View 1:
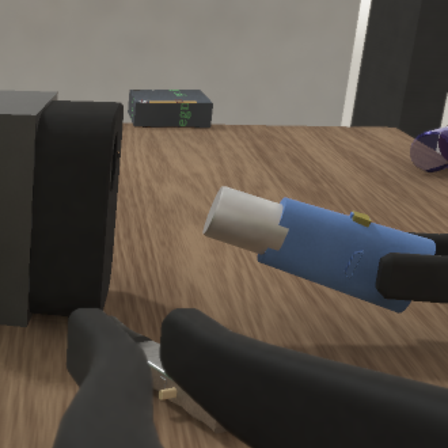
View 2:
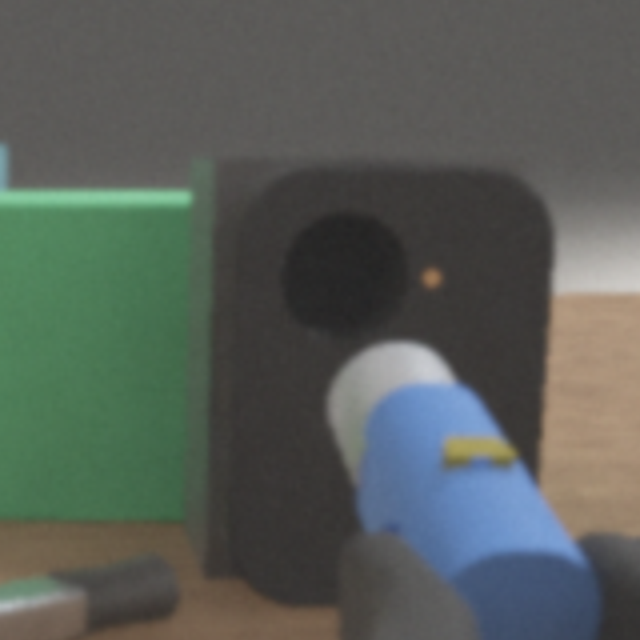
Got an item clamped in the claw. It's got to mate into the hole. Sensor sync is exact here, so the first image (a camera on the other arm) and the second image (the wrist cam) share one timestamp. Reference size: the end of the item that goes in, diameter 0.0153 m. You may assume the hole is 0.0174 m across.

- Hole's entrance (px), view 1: (114,163)
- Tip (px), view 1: (212,210)
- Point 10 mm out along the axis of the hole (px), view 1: (149,164)
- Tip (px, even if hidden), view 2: (390,400)
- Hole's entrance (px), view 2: (344,277)
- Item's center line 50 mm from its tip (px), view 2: (491,611)
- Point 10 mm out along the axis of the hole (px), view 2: (358,283)
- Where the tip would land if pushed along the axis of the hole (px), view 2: (347,370)
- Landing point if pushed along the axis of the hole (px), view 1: (111,204)
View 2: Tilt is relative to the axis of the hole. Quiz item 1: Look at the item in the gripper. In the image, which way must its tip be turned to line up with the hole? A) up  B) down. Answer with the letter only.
B
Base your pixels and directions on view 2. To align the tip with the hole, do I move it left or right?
Left
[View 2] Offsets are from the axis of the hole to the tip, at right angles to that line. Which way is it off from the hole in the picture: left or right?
Right
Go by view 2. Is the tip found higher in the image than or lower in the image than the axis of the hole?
Lower
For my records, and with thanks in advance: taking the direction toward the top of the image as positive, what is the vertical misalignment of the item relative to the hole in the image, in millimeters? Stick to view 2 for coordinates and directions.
-12.7 mm
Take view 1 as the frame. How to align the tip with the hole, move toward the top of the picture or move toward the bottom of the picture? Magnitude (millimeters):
Up, 12.2 mm
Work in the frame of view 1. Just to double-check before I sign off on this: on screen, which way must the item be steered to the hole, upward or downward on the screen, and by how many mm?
Upward, 12.2 mm
